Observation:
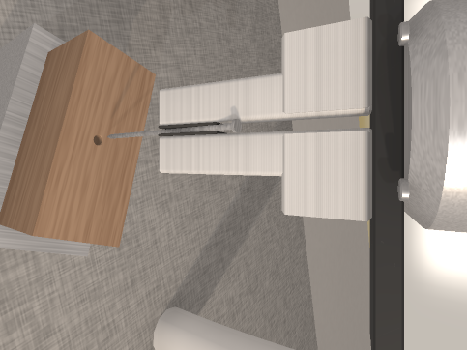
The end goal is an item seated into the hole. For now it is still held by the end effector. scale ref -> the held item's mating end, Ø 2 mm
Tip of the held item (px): [107, 136]
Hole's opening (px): [98, 140]
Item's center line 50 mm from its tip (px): [191, 129]
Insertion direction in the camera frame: [-0.71, 0.02, 0.70]
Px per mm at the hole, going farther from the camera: 1.8
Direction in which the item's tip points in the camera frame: [-0.71, 0.00, 0.70]

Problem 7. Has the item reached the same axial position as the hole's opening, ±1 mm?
No
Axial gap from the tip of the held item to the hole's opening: 0.46 cm
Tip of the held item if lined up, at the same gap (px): [103, 139]
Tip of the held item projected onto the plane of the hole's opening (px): [101, 137]

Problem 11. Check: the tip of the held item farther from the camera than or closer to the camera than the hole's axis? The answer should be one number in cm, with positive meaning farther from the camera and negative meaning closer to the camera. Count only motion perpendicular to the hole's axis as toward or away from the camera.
0.21

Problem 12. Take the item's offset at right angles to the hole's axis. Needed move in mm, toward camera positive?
2.1 mm
